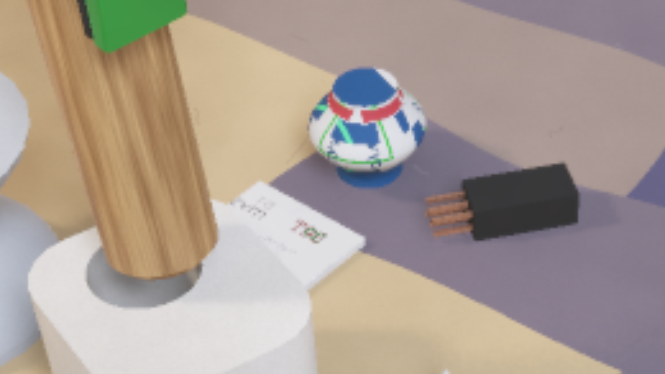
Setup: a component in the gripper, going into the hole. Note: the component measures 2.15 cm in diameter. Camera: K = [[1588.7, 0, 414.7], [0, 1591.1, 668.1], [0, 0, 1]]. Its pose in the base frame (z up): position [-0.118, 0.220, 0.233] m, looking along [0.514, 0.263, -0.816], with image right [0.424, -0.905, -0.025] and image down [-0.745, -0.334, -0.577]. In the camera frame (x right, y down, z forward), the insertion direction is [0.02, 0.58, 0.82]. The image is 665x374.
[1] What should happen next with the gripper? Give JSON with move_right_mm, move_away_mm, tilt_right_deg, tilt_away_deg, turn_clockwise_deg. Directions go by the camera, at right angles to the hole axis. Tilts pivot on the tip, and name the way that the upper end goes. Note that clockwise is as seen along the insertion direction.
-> {"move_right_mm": -4.4, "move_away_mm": -0.4, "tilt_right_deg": 4, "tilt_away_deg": -7, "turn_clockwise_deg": 0}
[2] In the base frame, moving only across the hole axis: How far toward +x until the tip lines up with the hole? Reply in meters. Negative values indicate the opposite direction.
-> -0.0030
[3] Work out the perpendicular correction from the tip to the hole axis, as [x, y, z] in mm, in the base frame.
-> [-3.0, 3.2, 0.0]
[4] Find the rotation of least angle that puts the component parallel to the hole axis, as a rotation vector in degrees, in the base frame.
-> [7, -3, 0]
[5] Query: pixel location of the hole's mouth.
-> [144, 268]
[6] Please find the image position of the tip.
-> [164, 252]
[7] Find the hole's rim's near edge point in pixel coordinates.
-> [151, 307]
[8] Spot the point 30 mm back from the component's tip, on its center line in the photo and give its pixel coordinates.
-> [123, 104]
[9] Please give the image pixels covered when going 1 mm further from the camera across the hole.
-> 3.5
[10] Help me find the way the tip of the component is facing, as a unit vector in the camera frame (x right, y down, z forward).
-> [0.12, 0.66, 0.75]
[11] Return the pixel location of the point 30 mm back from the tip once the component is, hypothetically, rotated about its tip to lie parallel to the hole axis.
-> [137, 113]
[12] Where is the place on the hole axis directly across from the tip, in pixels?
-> [141, 257]
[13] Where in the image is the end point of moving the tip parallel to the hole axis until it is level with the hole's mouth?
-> [166, 263]
